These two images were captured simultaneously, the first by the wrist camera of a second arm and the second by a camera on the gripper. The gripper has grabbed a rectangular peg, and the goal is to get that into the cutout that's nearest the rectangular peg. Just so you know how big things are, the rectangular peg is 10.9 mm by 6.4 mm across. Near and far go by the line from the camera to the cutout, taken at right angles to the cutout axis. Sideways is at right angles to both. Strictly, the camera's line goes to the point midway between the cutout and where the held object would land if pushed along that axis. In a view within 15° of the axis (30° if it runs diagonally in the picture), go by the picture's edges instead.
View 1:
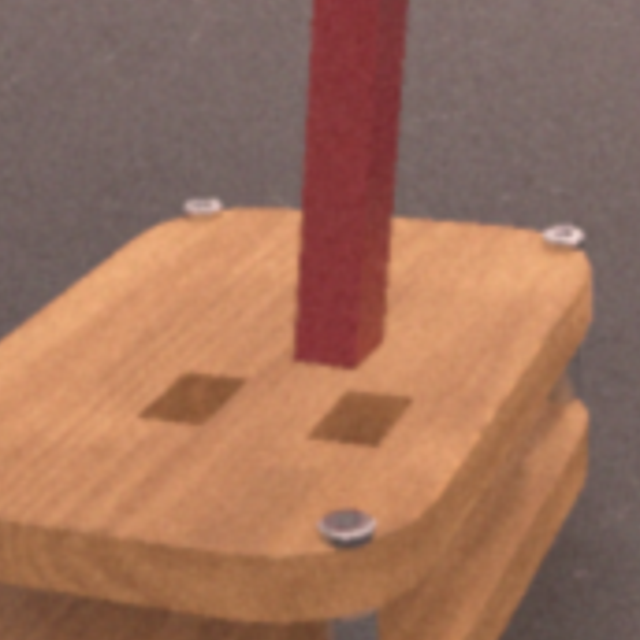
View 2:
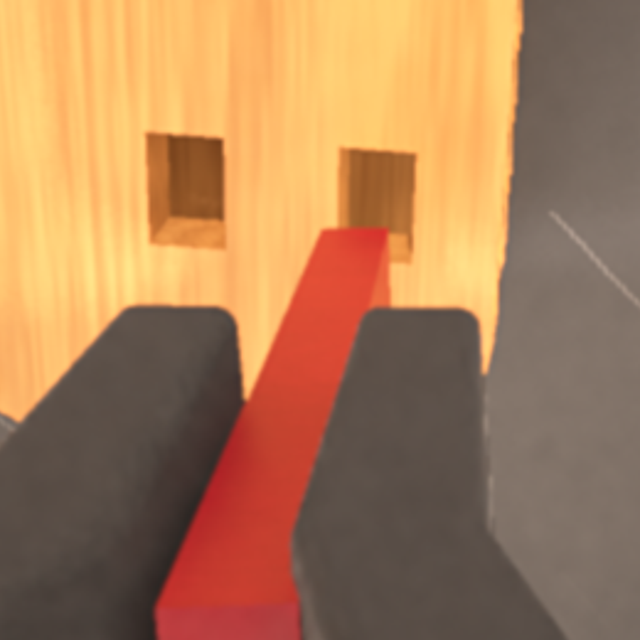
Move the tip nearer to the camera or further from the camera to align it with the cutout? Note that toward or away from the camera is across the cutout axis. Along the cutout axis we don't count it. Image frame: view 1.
further
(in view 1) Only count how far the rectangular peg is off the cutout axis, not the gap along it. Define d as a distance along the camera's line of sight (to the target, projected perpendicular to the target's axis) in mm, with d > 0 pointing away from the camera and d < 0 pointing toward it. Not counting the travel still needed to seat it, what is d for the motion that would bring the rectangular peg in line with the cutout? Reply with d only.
4
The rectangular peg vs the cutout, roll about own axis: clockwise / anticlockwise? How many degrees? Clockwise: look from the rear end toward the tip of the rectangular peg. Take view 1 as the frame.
4 degrees anticlockwise
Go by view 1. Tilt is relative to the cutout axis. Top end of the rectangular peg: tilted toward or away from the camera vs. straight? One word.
away
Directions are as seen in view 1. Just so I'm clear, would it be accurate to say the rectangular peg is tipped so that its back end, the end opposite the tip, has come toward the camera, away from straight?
No
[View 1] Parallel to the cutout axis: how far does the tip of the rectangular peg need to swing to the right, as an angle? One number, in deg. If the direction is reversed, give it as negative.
6
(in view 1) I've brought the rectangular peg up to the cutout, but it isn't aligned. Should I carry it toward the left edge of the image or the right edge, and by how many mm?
The right edge, 2 mm
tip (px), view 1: [339, 351]
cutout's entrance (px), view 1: [361, 417]
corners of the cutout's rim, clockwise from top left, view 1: [346, 389], [416, 397], [377, 447], [304, 438]
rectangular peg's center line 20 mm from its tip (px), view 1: [351, 155]
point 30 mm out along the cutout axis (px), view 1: [348, 142]
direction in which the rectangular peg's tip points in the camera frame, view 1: [-0.06, 0.93, 0.35]
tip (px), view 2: [357, 281]
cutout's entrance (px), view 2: [376, 206]
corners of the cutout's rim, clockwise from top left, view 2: [338, 146], [417, 152], [412, 264], [336, 258]
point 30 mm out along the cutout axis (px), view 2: [325, 341]
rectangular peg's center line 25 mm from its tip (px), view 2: [330, 374]
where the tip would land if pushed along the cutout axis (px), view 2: [370, 244]
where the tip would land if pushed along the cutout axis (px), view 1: [343, 434]
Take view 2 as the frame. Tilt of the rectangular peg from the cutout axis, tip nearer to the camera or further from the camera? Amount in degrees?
9 degrees further
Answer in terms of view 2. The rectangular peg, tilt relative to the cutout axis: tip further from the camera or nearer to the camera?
further
